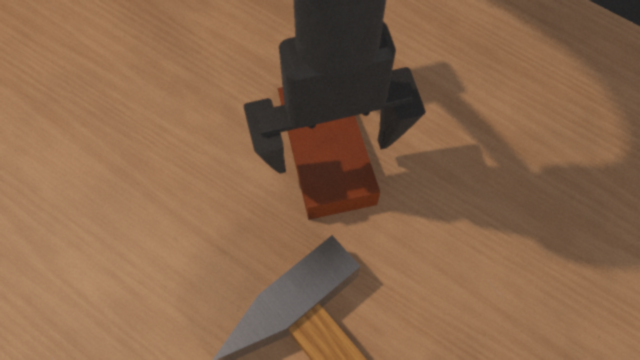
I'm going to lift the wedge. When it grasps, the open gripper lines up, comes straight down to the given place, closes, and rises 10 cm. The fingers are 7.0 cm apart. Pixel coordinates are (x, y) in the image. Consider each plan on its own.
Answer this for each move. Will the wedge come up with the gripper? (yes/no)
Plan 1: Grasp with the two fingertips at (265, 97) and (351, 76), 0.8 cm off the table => no
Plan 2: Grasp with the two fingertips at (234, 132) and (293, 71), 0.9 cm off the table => no
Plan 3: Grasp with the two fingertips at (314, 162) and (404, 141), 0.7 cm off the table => no
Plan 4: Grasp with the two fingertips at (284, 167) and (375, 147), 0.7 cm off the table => yes
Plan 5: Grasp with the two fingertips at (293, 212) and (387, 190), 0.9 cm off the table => yes
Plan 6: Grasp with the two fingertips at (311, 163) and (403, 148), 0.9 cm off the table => no
